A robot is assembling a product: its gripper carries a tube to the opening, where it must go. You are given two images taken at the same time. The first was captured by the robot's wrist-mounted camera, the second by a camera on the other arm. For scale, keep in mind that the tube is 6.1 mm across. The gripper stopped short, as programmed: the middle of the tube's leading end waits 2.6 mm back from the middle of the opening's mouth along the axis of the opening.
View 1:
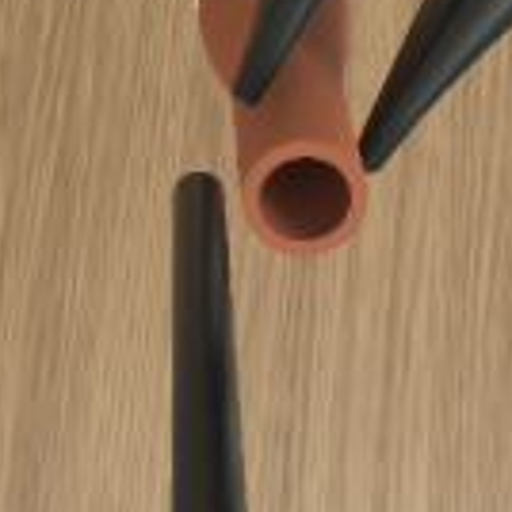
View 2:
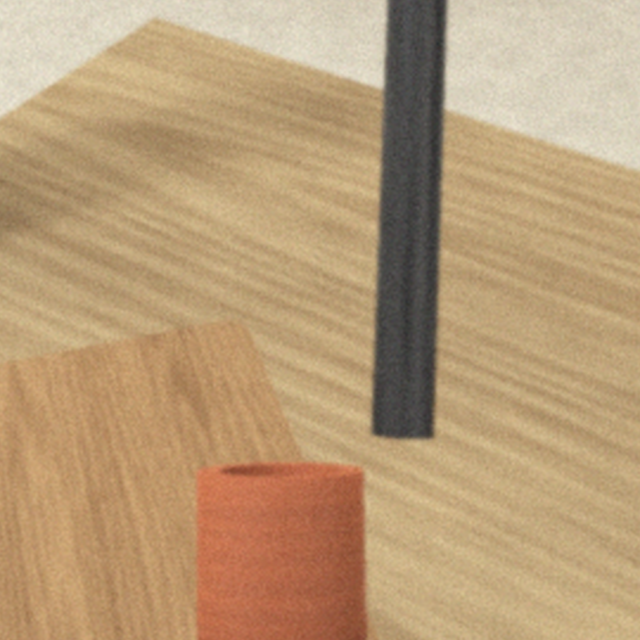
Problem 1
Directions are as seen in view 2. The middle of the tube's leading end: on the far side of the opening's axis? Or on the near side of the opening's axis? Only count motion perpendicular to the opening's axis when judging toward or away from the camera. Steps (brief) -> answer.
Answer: View 2: tip at (402, 435), opening at (280, 470)
View 1: tip at (198, 195), opening at (304, 199)
Let g be the gap along the axis, d the offset away from view 2's camera, and s the offset to the right in view 2
s ≈ 11.3 mm
In view 2 it looks 3.1 mm out along the axis: 1.0 g + 0.1 d - 0.01 s = 3.1
In view 1 it looks -12.0 mm across the axis (right is positive): -0.71 d - 0.71 s = -12.0
Solving: g = 2.7 mm, d = 5.6 mm
So: Far side

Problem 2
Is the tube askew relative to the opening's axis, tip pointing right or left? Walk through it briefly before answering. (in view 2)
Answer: Tip at (402, 435)
30 mm back along its center line: (413, 121)
If it were straight, that would be at (393, 124)
The difference has a component of 18.3 px right
At about 10.17 px/mm, that's 18.3 / 10.17 = 1.8 mm
Its rear end leans asin(1.8 / 30) = 3° that way, so its tip points left
So: Left

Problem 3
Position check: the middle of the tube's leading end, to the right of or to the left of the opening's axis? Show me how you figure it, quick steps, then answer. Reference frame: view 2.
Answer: Tip at (402, 435), opening at (280, 470)
Gap along the axis ≈ 2.6 mm
Pushed straight in, it lands at (403, 463)
Its miss has a component of 122.8 px right
Scale that way ≈ 10.87 px/mm
Offset = 122.8 / 10.87 = 11.3 mm
So: Right

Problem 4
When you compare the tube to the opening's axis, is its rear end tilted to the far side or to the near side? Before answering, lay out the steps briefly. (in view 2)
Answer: If it were straight, the tube would be seen about 86° from end-on
It's seen about 82° from end-on
Its rear end leans 86 - 82 = 4° to the near side, so its tip points to the far side
So: Near side
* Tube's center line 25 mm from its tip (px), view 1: (201, 280)
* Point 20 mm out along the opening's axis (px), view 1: (318, 280)
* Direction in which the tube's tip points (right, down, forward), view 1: [0.01, -0.31, 0.95]
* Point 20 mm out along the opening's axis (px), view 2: (278, 247)
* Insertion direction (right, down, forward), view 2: [0.01, 0.98, -0.18]
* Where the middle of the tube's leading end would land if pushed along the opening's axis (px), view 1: (198, 185)
